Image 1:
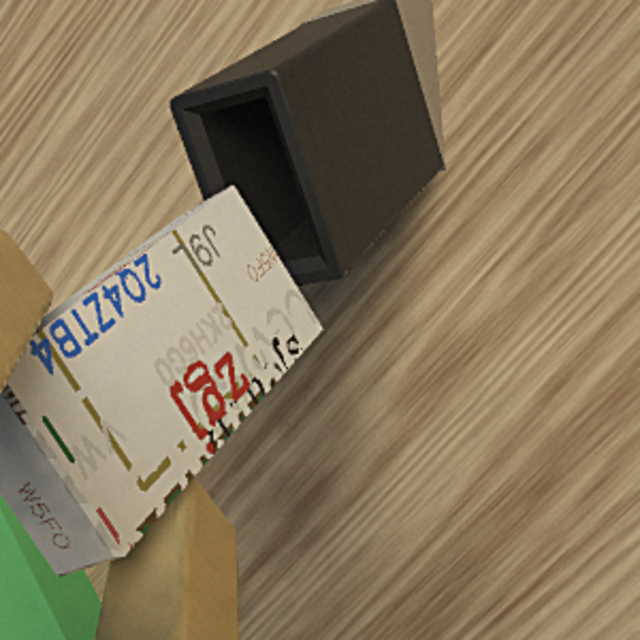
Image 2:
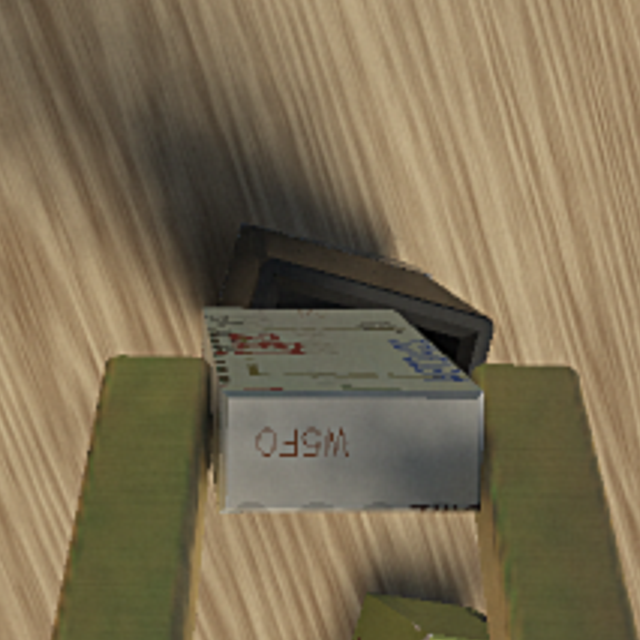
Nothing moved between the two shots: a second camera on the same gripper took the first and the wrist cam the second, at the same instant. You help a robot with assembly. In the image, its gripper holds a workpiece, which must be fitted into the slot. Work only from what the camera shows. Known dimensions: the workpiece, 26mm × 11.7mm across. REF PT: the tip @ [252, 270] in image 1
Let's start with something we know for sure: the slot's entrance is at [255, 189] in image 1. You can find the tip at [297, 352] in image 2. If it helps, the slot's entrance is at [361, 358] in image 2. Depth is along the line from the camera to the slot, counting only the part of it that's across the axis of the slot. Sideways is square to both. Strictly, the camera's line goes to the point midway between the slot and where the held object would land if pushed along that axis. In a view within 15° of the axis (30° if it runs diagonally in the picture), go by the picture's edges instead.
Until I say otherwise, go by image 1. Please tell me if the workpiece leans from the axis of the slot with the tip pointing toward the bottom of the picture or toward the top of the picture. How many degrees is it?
0 degrees

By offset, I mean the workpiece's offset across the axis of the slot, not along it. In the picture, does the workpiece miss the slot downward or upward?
It misses downward in the picture.

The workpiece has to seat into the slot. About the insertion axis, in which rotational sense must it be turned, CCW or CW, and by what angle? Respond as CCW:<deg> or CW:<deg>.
CW:15

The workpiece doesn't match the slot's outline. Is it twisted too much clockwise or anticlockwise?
anticlockwise

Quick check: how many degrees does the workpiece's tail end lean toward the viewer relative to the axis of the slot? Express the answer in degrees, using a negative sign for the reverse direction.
0

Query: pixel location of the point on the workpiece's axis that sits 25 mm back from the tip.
[173, 342]

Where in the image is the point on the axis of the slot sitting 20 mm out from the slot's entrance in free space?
[195, 236]

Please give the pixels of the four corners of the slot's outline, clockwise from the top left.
[194, 118], [261, 99], [315, 260], [249, 271]

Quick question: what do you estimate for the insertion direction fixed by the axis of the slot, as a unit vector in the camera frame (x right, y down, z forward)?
[0.45, -0.42, 0.79]

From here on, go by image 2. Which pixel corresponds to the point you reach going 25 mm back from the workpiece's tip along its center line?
[316, 387]

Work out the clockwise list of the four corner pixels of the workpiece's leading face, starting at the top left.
[207, 312], [388, 314], [387, 391], [205, 391]

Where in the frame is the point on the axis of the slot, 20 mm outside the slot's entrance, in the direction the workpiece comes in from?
[382, 385]

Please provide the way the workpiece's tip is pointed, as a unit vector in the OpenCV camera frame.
[-0.08, 0.09, 0.99]

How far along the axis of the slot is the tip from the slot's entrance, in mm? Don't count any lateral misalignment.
9.2 mm

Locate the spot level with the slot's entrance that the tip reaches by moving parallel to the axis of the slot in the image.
[291, 341]

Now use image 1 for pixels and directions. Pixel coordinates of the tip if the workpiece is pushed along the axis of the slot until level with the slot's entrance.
[277, 247]
